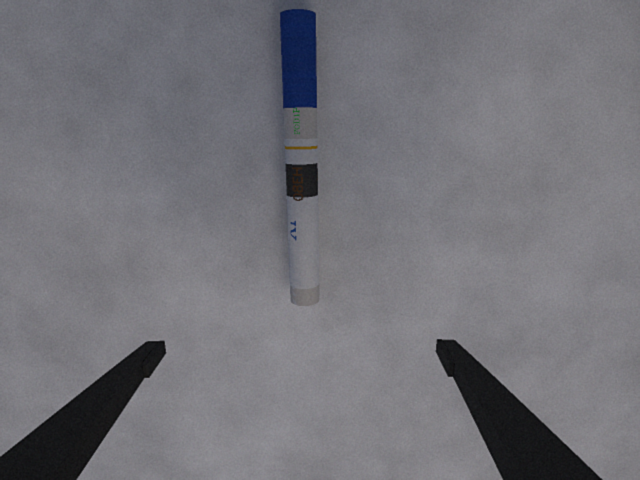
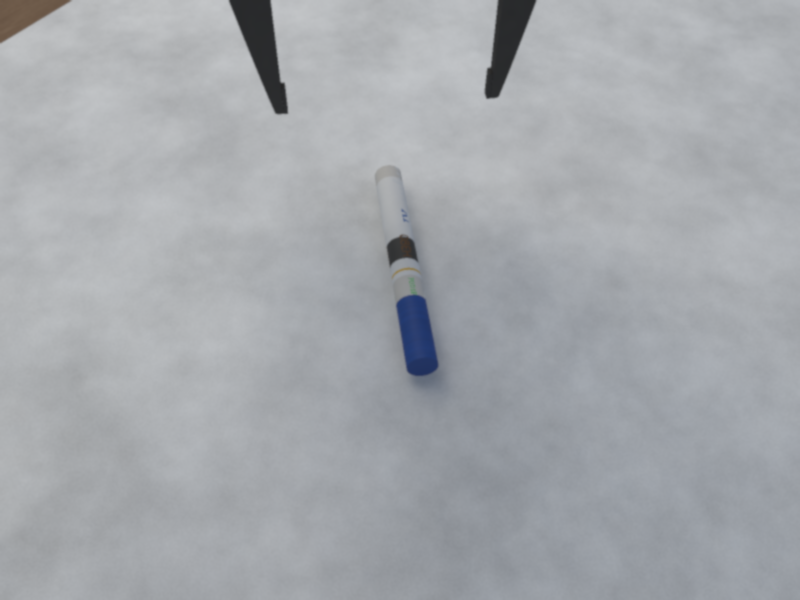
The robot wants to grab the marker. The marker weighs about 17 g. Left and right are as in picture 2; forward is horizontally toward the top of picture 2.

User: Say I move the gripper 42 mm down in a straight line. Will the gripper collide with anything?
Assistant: No.
